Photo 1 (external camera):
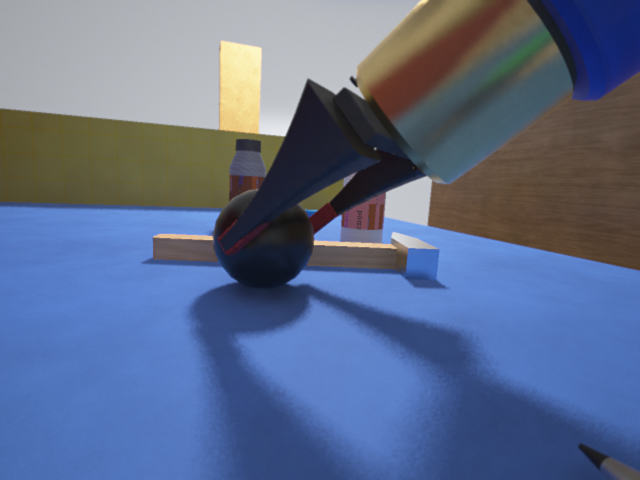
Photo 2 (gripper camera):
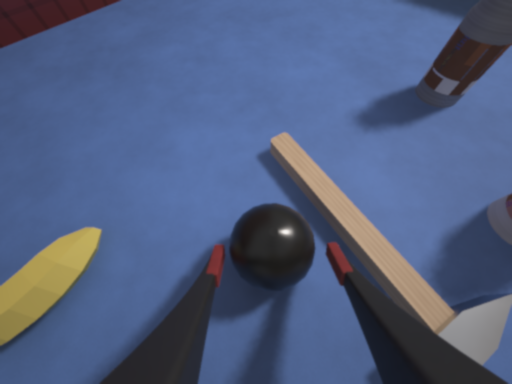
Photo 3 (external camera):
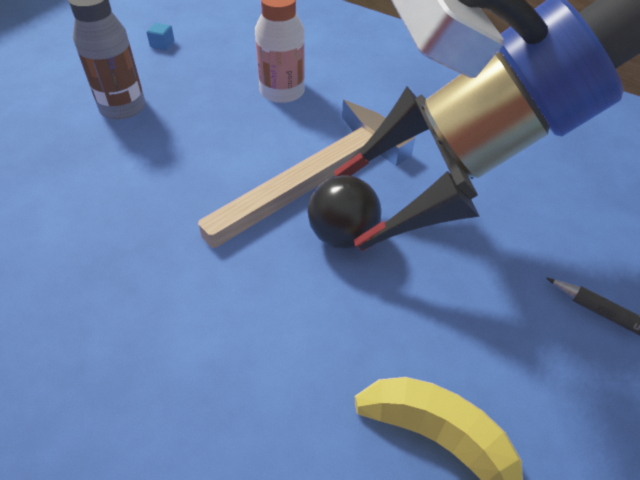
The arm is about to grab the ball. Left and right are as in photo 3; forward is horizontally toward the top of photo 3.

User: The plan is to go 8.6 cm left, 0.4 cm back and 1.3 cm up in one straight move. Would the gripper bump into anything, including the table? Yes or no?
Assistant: No
